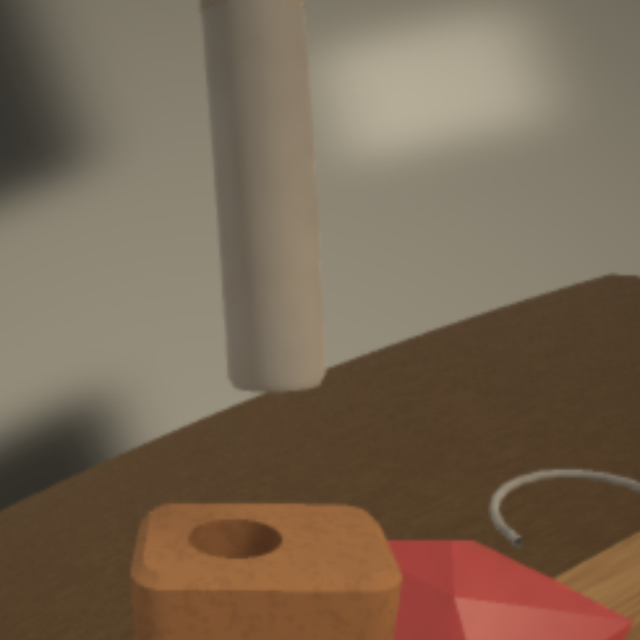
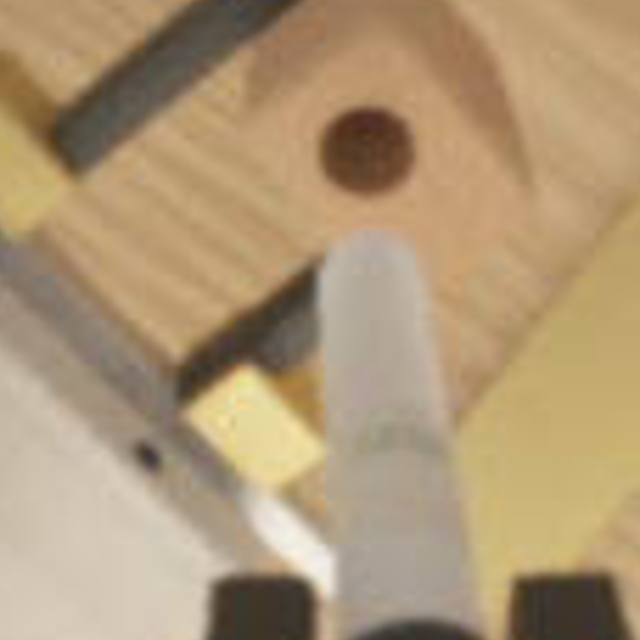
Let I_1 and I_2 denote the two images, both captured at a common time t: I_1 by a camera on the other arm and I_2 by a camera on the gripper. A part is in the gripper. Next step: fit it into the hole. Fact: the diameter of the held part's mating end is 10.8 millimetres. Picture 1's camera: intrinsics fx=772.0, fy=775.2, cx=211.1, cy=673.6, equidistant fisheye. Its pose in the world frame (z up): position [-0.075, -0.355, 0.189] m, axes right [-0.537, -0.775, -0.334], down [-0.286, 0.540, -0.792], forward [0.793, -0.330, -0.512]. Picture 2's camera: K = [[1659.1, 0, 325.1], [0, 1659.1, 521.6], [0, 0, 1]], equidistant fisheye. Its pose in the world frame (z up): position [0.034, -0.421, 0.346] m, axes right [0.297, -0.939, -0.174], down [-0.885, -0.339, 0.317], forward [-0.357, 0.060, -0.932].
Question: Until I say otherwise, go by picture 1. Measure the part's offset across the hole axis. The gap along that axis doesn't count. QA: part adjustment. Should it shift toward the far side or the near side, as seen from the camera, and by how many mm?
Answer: Far side, 3.5 mm

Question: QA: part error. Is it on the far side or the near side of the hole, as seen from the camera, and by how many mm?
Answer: Near side, 3.5 mm

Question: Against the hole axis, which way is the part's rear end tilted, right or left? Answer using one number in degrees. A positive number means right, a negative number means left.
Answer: -4

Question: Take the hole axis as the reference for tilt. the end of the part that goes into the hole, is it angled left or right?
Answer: right

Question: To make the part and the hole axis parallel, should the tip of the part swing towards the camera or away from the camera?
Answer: Away

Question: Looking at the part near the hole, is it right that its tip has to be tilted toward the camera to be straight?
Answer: No
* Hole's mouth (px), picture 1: [235, 537]
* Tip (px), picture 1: [276, 384]
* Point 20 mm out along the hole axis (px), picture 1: [237, 384]
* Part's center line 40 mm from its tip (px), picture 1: [254, 35]
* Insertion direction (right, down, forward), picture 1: [0.00, 0.82, 0.57]
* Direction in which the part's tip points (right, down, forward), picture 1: [0.07, 0.85, 0.52]
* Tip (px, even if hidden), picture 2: [370, 275]
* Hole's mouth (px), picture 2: [367, 152]
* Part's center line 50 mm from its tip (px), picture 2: [395, 499]
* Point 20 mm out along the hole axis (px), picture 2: [372, 223]
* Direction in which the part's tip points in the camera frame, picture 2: [-0.02, -0.50, 0.87]
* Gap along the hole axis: 20.9 mm
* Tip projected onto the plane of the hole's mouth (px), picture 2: [364, 196]
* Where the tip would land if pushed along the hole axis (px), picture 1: [270, 550]
